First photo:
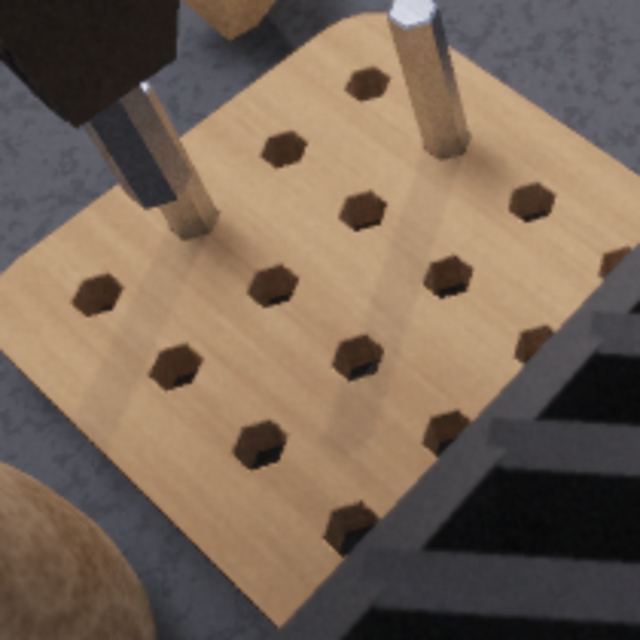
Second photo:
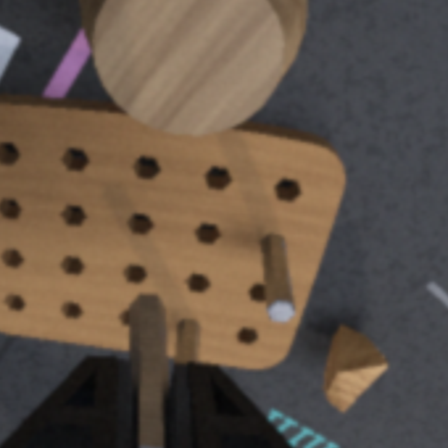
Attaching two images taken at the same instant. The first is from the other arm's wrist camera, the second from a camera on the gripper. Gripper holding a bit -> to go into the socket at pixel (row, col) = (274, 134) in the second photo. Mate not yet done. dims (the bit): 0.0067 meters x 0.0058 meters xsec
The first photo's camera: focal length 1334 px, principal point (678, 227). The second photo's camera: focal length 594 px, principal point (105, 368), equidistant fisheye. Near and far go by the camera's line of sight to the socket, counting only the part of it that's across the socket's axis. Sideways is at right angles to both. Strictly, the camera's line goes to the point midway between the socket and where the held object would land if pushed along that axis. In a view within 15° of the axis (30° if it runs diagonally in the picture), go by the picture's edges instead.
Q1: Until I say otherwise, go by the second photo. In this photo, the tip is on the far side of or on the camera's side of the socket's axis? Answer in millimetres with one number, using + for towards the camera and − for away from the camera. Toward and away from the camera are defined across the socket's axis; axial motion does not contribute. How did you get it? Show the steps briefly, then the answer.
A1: The second photo: tip at (147, 304), socket at (134, 274)
The first photo: tip at (161, 187), socket at (448, 276)
Let g be the gap along the axis, d the offset away from the second photo's camera, and s the offset to the right in the second photo
s ≈ 3.9 mm
In the second photo it looks 5.0 mm out along the axis: 0.61 g + 0.79 d - 0.02 s = 5.0
In the first photo it looks -24.6 mm across the axis (right is positive): 0.89 d - 0.46 s = -24.6
Solving: g = 41.5 mm, d = -25.6 mm
=> 25.6
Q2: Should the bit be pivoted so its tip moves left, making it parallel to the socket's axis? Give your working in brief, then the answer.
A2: Tip at (147, 304)
30 mm back along its center line: (149, 435)
If it were straight, that would be at (127, 432)
The difference has a component of 22.3 px right
At about 6.66 px/mm, that's 22.3 / 6.66 = 3.3 mm
Its tail end leans asin(3.3 / 30) = 6° that way, so its tip points left
=> No
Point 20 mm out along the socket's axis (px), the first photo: (420, 186)
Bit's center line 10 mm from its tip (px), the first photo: (119, 118)
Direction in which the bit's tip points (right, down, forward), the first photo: [0.10, 0.63, 0.77]
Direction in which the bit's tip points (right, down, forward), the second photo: [0.04, -0.73, 0.68]
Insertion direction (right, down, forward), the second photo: [0.15, -0.71, 0.68]
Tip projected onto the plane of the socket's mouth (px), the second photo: (164, 194)
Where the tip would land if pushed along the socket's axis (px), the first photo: (274, 386)
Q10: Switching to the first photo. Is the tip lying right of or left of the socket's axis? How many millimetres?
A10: 25.4 mm left
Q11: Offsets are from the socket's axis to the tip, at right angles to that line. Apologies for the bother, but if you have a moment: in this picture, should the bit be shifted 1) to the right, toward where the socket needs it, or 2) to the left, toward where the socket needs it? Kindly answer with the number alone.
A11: 1
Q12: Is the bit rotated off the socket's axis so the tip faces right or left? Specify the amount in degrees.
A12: 2° right
